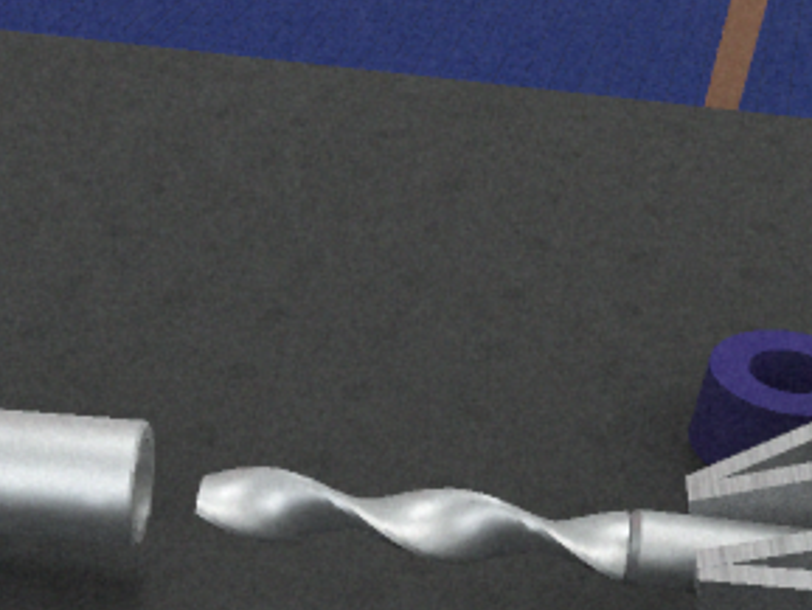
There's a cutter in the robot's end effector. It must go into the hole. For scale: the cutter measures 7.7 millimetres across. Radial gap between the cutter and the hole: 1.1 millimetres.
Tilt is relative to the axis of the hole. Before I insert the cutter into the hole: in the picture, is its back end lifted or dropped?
Dropped
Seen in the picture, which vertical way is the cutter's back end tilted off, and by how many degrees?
Down, 2°
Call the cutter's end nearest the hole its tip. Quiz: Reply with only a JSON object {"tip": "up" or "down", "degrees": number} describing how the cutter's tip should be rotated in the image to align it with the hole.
{"tip": "down", "degrees": 2}
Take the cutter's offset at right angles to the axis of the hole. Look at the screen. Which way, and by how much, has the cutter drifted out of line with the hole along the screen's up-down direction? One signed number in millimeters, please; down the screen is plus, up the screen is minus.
+0.7 mm
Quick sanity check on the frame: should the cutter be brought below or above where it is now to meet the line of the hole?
Above
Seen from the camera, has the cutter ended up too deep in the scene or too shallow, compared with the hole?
Too shallow
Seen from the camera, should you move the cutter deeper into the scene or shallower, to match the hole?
Deeper
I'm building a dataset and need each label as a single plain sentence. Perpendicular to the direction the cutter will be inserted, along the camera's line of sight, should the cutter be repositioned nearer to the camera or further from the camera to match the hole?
It should be repositioned further from the camera.
